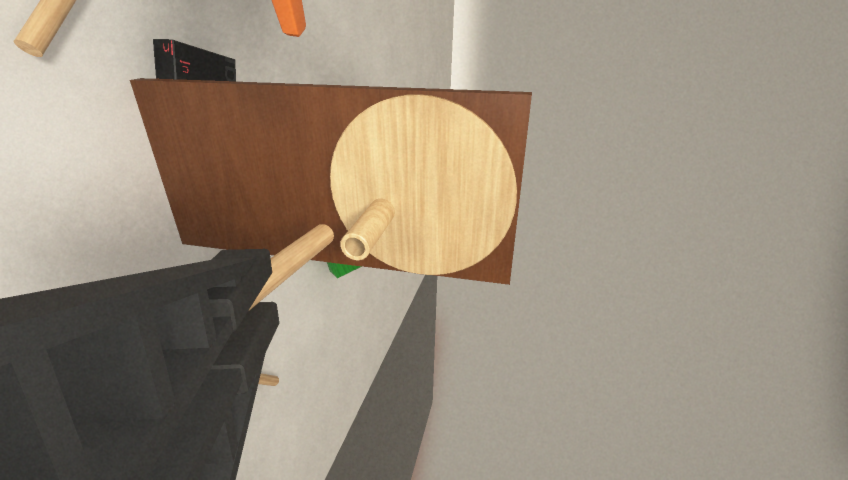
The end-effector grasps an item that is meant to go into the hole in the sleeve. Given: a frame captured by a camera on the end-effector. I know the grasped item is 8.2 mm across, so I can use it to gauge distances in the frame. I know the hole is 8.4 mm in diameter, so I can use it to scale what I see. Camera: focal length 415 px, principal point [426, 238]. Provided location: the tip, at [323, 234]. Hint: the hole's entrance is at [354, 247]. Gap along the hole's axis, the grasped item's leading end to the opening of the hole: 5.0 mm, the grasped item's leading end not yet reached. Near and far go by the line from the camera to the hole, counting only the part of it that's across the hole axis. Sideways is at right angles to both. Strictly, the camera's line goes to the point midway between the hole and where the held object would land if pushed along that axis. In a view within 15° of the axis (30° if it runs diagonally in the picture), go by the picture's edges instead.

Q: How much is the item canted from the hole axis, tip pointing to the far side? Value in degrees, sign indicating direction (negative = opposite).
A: 7
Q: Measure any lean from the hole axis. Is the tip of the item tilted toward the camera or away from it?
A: away
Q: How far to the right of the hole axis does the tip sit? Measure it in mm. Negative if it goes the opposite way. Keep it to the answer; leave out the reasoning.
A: -12.3
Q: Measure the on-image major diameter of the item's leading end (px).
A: 22 px
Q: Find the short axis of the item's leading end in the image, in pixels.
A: 18 px
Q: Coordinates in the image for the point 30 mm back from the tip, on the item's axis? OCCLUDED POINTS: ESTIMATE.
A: [282, 265]
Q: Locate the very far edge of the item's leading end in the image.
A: [317, 241]
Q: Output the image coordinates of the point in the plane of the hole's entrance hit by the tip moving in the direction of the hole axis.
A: [329, 228]
